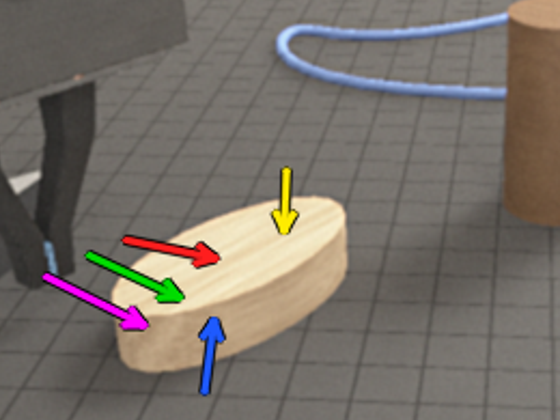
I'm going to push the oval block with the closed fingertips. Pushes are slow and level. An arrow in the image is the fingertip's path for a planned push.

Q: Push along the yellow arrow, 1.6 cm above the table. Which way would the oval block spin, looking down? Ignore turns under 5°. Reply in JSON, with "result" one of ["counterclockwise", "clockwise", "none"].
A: {"result": "clockwise"}
